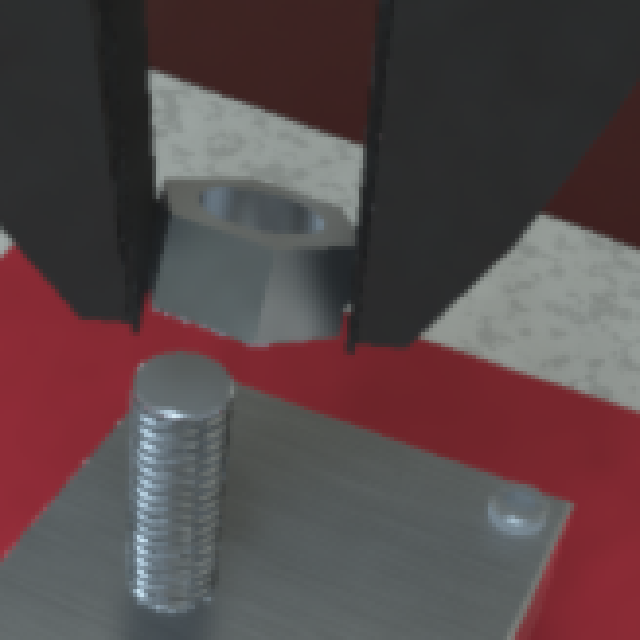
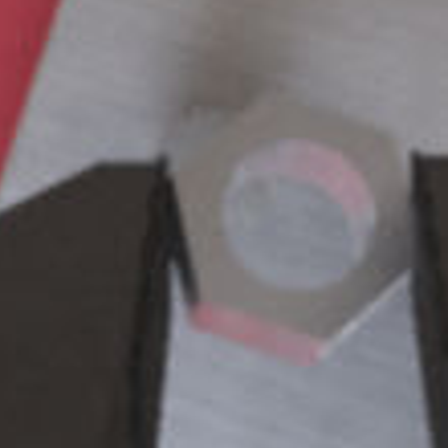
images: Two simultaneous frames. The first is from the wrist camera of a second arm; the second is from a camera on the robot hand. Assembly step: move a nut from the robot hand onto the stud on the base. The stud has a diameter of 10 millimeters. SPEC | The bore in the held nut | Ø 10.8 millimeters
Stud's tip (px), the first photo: (183, 382)
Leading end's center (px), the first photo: (240, 303)
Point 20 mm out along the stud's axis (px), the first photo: (195, 204)
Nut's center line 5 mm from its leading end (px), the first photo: (252, 249)
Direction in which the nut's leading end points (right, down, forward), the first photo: [-0.20, 0.93, 0.32]
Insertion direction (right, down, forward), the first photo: [-0.06, 0.83, 0.56]
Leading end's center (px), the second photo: (281, 245)
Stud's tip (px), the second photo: (212, 172)
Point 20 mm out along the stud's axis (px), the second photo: (214, 171)
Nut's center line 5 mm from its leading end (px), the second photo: (291, 227)
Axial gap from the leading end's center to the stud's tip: 14.1 mm
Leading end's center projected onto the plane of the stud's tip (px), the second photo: (275, 241)
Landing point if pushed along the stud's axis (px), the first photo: (228, 426)

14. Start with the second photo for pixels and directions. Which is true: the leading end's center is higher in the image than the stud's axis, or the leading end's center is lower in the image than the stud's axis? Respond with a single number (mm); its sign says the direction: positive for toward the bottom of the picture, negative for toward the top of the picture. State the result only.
+5.4

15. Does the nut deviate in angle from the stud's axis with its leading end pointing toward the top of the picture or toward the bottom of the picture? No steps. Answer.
Down

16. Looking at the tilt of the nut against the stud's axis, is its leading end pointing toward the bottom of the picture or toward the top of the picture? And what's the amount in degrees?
Down, 16 degrees

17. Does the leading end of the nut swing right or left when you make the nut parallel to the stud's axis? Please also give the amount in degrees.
Right, 6 degrees

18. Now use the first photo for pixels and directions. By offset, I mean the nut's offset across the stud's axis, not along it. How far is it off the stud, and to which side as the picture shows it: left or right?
4.5 mm to the right

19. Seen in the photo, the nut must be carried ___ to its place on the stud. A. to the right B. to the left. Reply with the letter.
B
